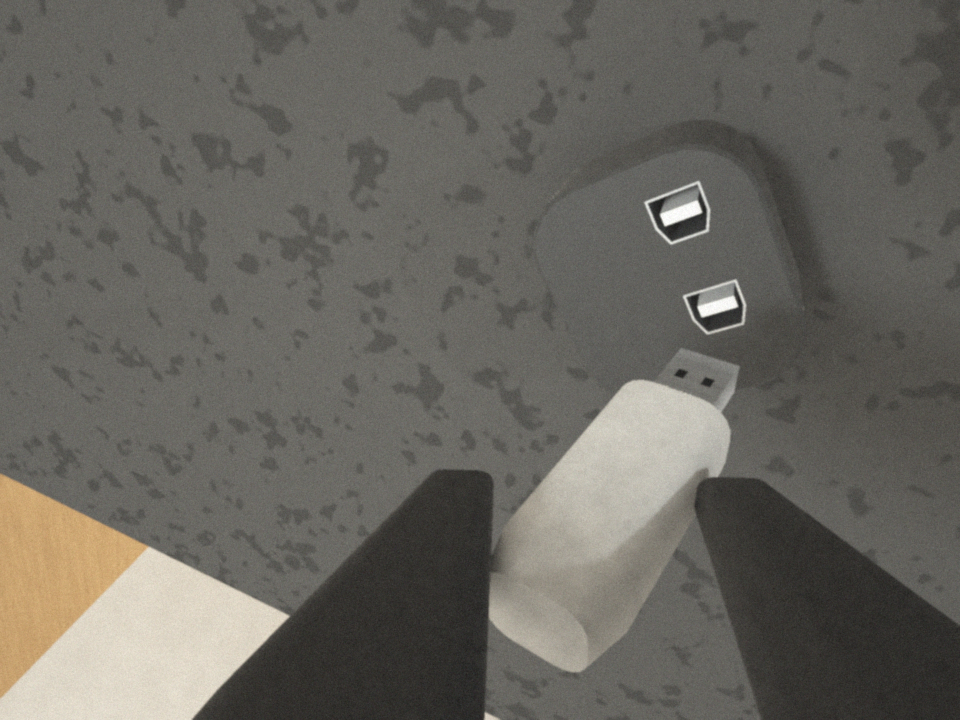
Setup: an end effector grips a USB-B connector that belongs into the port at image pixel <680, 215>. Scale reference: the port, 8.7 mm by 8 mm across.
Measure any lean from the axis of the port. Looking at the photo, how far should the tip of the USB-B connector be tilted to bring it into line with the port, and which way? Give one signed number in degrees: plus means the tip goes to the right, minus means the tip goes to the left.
-16.9°

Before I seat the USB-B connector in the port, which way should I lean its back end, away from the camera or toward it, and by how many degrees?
Toward the camera, by 4.7 degrees.

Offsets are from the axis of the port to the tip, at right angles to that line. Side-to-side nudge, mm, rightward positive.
-8 mm

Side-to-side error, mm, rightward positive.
8 mm

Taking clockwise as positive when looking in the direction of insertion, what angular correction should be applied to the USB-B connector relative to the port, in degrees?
-27.7°

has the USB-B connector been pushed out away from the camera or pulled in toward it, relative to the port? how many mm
pushed out away from the camera, 11 mm
